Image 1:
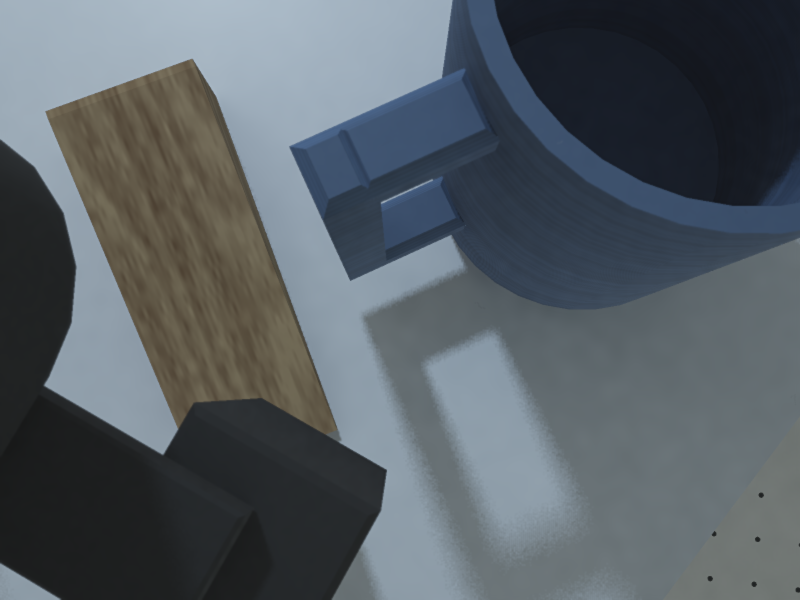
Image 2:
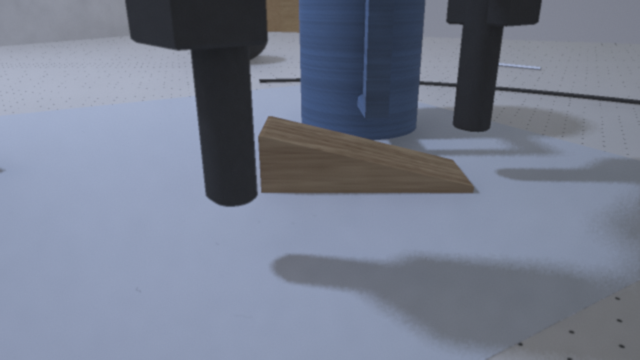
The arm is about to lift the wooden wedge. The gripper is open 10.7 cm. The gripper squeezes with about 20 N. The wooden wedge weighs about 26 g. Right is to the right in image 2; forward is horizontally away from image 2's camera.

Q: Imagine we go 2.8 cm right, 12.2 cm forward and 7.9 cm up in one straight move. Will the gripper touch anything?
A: No
